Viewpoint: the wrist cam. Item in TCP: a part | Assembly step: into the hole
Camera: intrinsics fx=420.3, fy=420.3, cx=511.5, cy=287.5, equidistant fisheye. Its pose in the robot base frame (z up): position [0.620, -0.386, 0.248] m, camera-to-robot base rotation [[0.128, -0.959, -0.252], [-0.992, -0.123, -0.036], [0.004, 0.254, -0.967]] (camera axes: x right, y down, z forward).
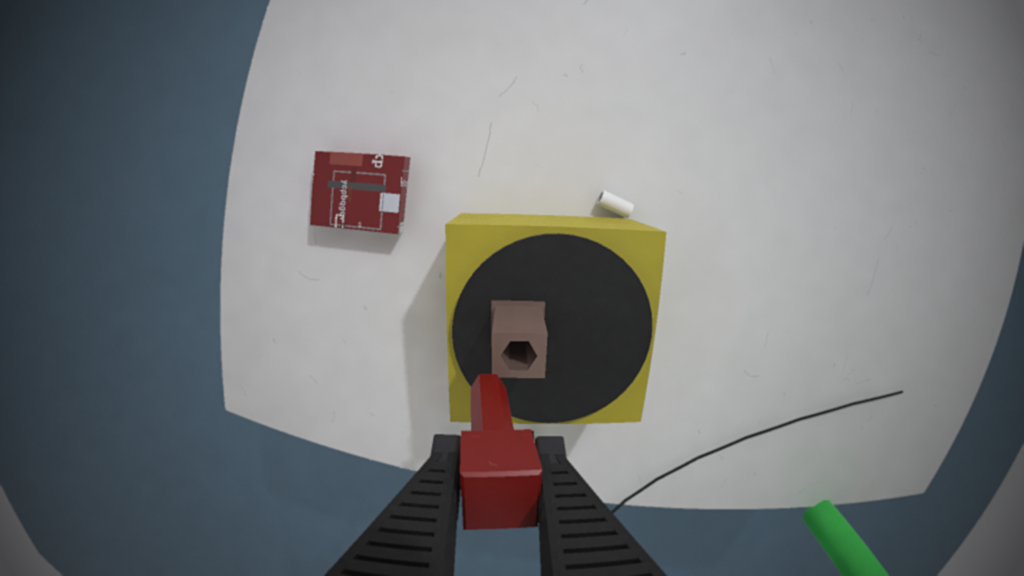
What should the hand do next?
Swing the part's tail end 5° left and 4° away from the camera, pivoting on its leading end. Move the part 13.5 mm right and 16.4 mm towards the camera. Then guide it straight in.

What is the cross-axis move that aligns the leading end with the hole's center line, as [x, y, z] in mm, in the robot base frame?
[17.5, -12.0, 0.0]

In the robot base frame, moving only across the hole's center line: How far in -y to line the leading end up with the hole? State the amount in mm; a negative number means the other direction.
12.0

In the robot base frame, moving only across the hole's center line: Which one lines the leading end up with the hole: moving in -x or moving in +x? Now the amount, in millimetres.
17.5 mm +x

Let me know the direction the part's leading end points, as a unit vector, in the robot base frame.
[-0.07, 0.09, -0.99]

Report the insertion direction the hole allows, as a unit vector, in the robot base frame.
[0.00, 0.00, -1.00]
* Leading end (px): [488, 388]
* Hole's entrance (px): [519, 355]
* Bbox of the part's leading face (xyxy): [471, 374, 504, 401]
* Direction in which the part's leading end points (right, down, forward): [-0.10, -0.20, 0.98]
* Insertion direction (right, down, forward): [0.00, -0.25, 0.97]
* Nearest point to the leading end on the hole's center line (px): [519, 356]
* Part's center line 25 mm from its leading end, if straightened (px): [485, 417]
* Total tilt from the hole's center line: 6°
